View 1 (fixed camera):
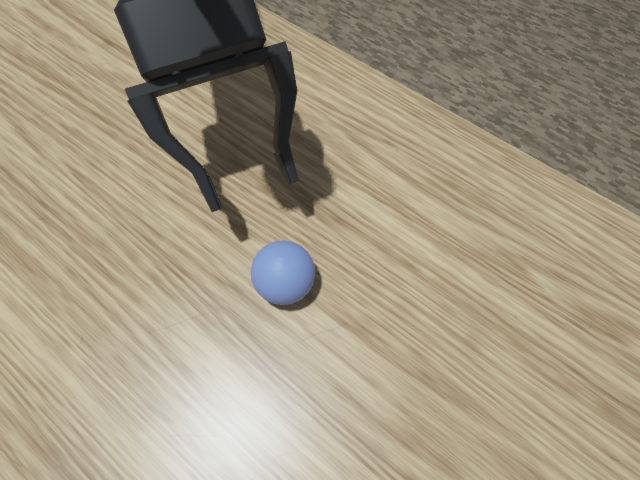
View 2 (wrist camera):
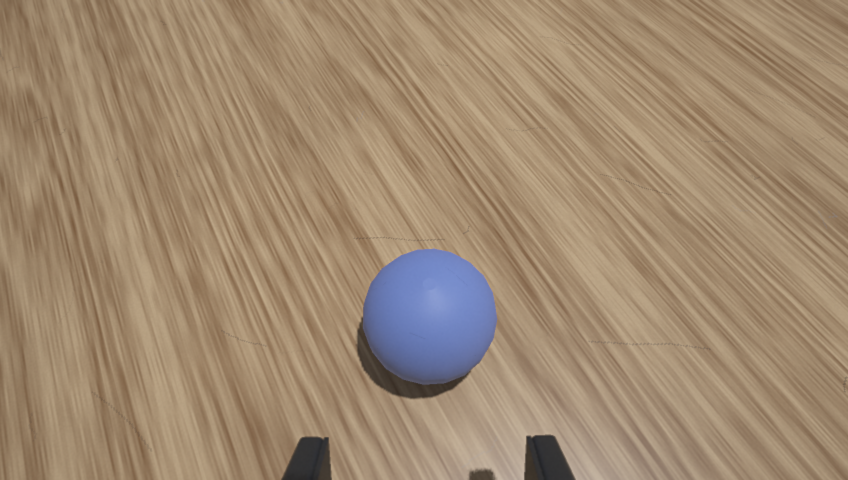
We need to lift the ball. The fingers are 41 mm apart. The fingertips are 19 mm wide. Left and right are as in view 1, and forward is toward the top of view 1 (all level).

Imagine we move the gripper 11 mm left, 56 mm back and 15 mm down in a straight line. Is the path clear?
No.
